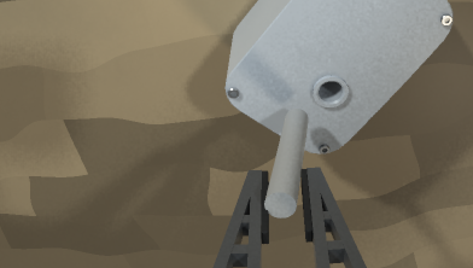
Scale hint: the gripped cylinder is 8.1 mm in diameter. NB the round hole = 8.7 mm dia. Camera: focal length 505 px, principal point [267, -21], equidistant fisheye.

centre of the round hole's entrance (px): [330, 92]
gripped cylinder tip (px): [296, 119]
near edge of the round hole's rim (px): [329, 82]
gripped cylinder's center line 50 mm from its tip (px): [281, 197]
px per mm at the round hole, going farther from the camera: 2.4
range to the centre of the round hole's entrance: 18.1 cm
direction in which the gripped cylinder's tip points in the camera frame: [0.13, -0.15, 0.98]
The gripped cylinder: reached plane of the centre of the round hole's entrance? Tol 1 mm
no
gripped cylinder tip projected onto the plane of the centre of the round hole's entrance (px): [295, 108]
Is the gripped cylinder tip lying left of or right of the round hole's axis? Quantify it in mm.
left, 13.2 mm
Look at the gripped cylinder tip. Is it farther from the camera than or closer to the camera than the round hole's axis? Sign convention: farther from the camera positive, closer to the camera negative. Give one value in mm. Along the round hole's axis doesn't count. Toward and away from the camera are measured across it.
4.2
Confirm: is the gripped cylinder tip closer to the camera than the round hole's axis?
no
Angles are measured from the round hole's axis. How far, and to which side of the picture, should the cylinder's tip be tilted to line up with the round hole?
6° to the left
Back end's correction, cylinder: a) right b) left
a
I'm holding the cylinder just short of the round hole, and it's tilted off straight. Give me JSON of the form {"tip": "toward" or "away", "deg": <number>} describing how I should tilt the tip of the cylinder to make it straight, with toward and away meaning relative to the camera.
{"tip": "toward", "deg": 10}
